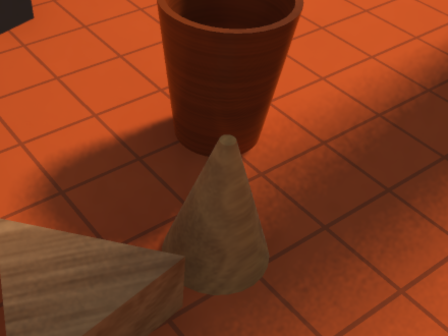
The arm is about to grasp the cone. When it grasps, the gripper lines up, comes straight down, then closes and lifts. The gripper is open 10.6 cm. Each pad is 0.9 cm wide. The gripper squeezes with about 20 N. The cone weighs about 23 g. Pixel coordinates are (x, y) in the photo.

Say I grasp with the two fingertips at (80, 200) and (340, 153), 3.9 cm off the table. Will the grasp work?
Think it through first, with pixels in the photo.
Way in: clear.
The fingers overlap it by 2.1 cm from their tips.
Width at the pads: 1.8 cm
Once gripped, the pads press on it about 20° from head-on.
Weight: about 23 g
Center of mass: (218, 223), 0.5 cm horizontally from the middle of where it's gripped
The pads can hold that.
Answer: Yes.
